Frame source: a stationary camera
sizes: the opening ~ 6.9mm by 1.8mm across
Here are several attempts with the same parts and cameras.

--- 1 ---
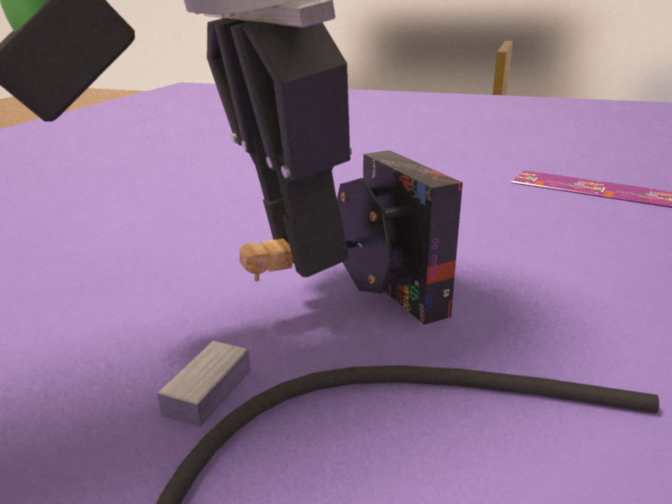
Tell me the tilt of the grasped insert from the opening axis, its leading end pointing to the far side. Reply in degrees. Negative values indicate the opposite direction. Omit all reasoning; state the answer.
+4

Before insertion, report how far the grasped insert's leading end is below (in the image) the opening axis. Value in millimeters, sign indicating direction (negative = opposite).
-1.0
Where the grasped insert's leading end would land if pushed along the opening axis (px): (356, 243)

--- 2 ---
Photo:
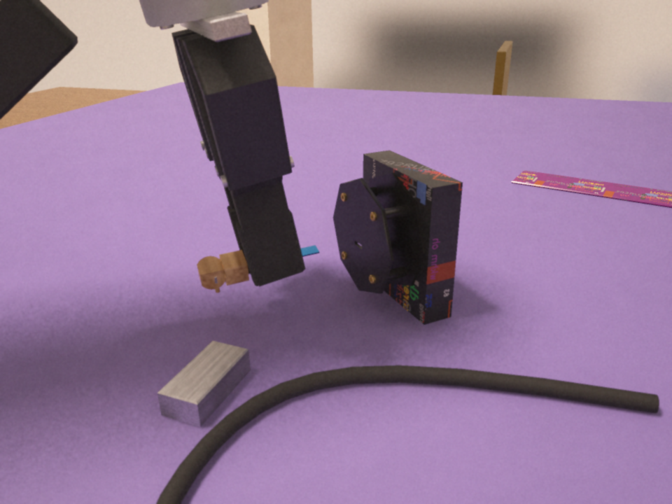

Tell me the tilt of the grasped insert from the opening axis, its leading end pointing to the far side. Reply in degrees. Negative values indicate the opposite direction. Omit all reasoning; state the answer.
-7

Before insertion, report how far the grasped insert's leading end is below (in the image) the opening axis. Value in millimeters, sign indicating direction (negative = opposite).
-2.1
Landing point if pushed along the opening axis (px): (352, 241)

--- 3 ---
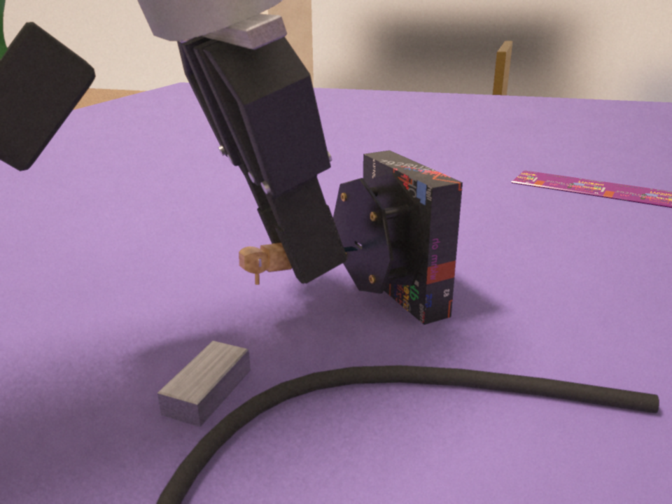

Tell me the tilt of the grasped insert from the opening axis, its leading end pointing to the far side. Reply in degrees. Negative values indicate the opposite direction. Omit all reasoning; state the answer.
+2

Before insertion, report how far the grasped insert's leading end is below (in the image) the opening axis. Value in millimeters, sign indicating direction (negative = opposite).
+1.4
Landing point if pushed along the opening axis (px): (358, 247)

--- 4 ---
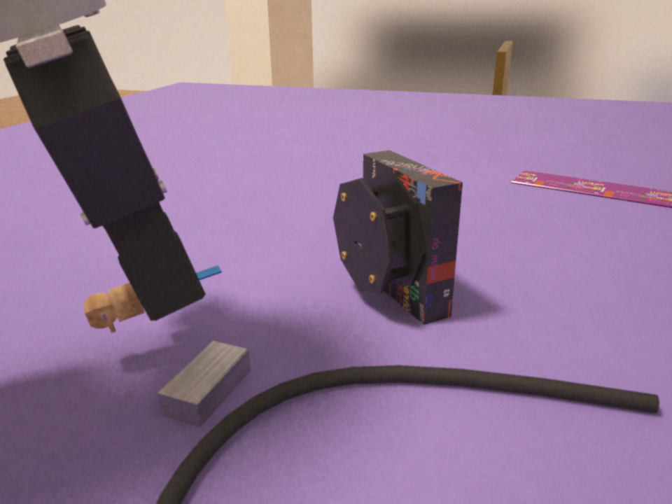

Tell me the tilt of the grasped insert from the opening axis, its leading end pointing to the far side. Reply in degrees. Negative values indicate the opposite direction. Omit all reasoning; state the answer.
-4

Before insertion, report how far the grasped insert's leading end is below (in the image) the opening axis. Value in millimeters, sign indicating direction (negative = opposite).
-2.3
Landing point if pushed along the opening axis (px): (356, 240)

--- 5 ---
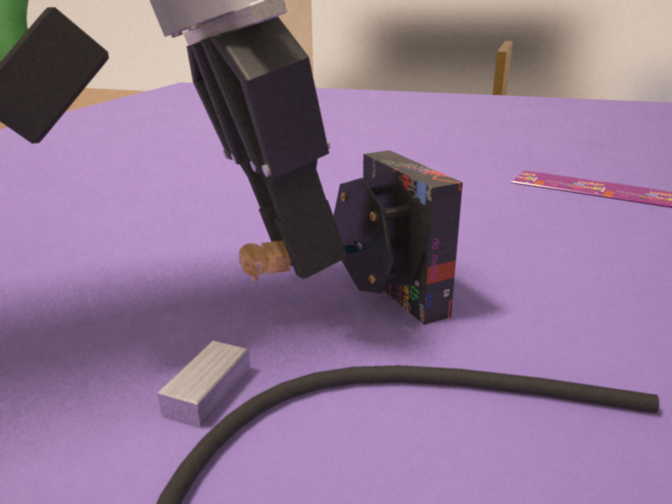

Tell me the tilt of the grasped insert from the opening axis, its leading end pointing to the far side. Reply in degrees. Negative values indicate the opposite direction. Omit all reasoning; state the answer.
-1

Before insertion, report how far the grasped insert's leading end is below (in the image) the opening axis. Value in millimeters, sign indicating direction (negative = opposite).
+1.4
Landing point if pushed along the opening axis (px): (356, 248)

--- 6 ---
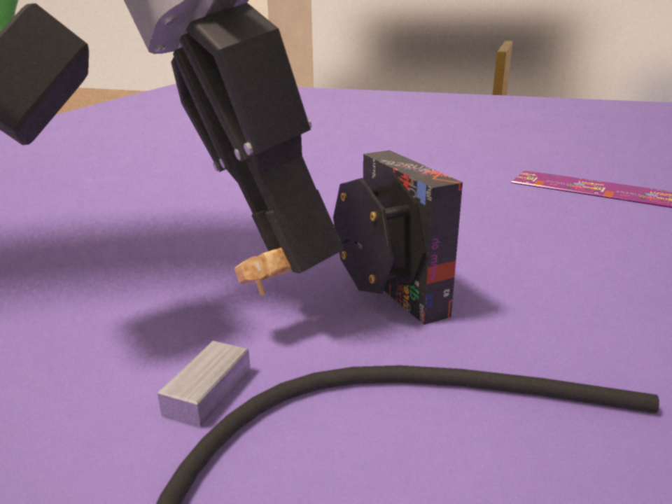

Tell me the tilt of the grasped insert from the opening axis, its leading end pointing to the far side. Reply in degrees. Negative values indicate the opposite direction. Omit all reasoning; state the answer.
+7

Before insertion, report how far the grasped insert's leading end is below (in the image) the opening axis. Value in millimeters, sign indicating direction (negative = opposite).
-2.8
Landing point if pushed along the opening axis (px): (358, 238)

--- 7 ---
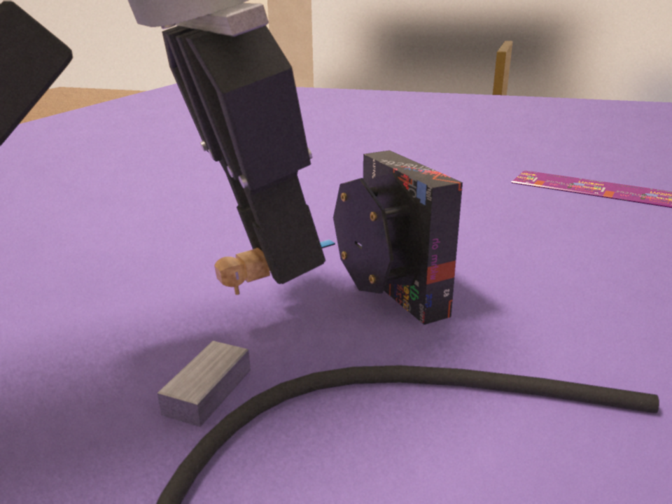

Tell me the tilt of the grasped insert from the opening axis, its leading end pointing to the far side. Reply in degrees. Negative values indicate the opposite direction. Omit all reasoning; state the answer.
+1

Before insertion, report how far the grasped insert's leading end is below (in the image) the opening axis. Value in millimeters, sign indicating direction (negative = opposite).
-3.8
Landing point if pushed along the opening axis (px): (356, 237)

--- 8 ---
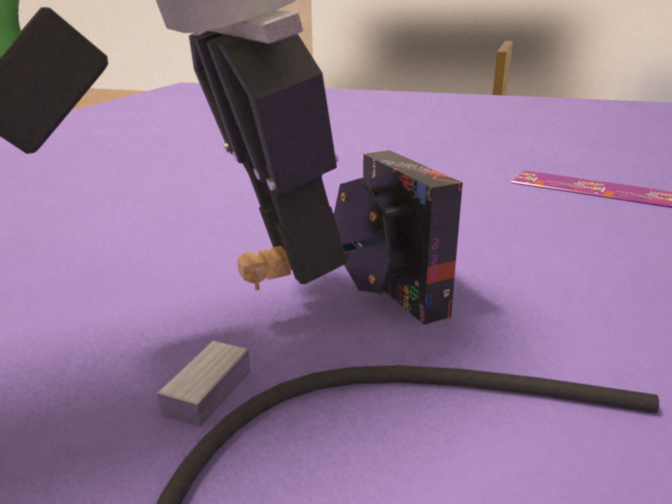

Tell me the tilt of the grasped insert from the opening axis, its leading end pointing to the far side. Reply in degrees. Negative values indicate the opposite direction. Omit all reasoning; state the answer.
0

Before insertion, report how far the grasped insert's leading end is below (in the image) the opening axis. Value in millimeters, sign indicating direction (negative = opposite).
0.0
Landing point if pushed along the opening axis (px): (358, 244)
